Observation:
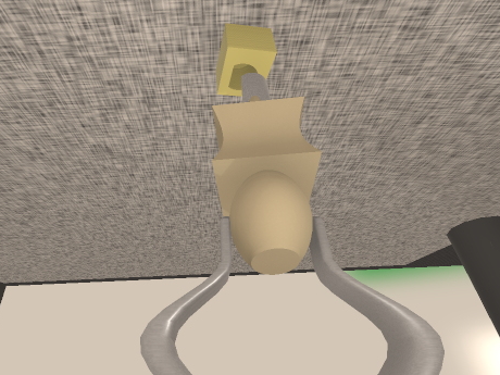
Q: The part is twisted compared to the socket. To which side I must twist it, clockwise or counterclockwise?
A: Clockwise
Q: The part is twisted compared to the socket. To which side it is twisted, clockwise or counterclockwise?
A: Counterclockwise
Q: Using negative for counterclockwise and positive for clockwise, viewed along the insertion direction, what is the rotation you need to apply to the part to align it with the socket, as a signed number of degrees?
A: +16°
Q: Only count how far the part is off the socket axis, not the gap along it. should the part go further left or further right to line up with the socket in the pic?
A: further left
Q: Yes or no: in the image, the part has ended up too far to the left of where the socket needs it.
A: No
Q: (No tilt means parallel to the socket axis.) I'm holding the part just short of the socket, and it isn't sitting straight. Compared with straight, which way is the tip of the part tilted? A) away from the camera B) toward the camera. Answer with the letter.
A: A
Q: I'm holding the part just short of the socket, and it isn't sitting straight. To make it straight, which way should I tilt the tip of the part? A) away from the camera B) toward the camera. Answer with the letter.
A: B
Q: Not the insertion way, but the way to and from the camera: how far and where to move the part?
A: 2.7 mm farther from the camera
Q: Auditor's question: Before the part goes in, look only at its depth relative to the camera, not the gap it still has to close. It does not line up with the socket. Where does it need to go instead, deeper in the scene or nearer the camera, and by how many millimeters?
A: Deeper in the scene, 2.7 mm
